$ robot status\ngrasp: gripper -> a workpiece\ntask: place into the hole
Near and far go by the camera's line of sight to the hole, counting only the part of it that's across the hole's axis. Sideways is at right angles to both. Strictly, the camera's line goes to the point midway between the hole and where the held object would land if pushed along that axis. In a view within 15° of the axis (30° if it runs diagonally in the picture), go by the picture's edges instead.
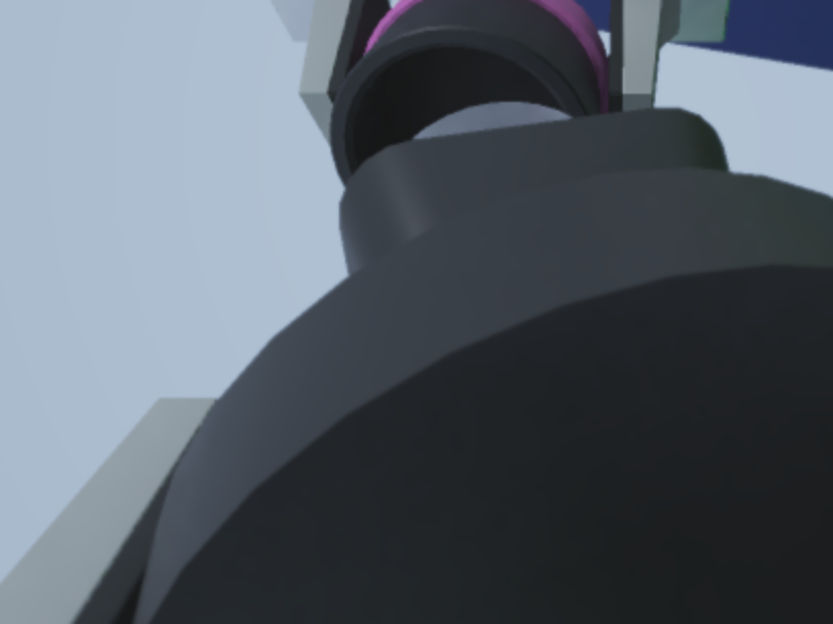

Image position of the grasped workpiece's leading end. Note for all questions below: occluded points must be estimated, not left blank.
(495, 200)
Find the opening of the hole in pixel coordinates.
(462, 154)
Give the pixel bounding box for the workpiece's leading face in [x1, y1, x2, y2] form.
[389, 105, 592, 285]
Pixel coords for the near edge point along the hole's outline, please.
(496, 57)
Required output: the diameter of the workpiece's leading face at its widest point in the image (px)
206
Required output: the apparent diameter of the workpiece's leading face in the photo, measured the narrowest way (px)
175
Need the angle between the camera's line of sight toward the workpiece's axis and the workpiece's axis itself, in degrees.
30.2
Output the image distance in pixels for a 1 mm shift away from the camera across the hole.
6.2
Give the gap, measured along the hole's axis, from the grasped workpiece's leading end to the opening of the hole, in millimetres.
12.5
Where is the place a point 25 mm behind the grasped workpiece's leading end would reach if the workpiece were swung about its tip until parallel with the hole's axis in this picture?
(455, 330)
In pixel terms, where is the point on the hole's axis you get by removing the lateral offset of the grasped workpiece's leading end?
(443, 199)
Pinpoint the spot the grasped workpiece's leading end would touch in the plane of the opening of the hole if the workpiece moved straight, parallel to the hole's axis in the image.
(509, 154)
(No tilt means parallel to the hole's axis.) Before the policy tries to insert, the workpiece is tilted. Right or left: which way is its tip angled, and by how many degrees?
Left, 16.9 degrees
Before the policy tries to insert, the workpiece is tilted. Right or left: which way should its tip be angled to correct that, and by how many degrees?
Right, 16.9 degrees
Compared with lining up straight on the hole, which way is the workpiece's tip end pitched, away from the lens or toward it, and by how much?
Away from the lens, 7.7°
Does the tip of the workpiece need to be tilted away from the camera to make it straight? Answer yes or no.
no
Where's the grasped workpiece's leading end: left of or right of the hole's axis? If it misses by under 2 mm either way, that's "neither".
right
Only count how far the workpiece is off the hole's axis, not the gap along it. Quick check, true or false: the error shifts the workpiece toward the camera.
True
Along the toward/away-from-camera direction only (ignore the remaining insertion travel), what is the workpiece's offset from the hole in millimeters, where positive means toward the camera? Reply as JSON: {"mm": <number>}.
{"mm": 2.5}
